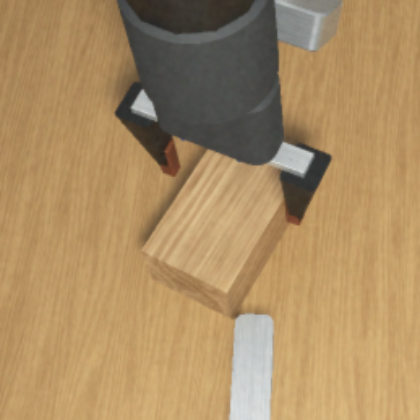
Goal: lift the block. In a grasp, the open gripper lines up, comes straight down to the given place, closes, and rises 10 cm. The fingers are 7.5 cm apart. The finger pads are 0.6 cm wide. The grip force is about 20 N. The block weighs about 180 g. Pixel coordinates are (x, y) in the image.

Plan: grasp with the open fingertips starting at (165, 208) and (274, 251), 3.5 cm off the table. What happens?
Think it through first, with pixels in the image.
Way in: clear.
The fingers overlap it by 1.1 cm from their tips.
Width at the pads: 5.8 cm
Once gripped, the pads press on it head-on.
Weight: about 180 g
Center of mass: (232, 214), 1.8 cm horizontally from the middle of where it's gripped
The pads can hold that.
Answer: It's held firmly, and lifts cleanly.
